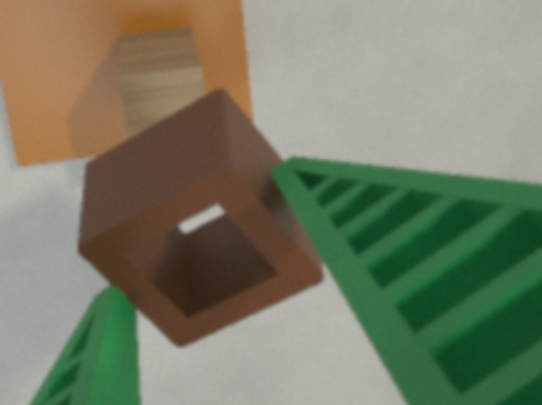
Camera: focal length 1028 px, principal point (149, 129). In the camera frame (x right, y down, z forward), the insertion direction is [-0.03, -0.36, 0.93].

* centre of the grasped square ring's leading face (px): (198, 179)
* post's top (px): (165, 110)
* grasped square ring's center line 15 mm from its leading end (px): (200, 242)
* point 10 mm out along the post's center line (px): (167, 128)
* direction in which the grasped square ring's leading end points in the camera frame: [0.01, -0.60, 0.80]
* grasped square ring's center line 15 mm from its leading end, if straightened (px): (205, 219)
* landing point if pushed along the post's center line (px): (185, 108)
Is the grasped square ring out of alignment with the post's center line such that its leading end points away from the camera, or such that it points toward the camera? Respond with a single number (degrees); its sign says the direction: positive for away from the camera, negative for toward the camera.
-15
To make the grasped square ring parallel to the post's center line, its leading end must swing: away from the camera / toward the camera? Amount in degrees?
away, 15°
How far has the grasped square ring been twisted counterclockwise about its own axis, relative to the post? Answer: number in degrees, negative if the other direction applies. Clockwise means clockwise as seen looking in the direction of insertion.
29
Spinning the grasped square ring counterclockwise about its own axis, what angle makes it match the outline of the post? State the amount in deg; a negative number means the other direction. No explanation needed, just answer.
-29
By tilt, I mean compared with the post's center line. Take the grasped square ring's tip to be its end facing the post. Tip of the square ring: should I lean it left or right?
Left.
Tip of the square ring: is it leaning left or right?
Right.
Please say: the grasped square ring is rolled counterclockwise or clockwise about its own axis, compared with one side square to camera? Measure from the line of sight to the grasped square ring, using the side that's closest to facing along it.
counterclockwise
